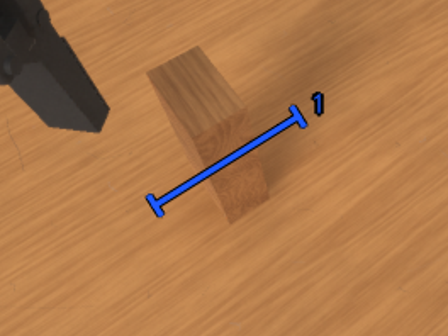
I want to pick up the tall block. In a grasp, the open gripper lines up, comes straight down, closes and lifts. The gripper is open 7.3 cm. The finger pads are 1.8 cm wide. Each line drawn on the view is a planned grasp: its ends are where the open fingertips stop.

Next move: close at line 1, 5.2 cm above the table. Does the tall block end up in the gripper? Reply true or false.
true
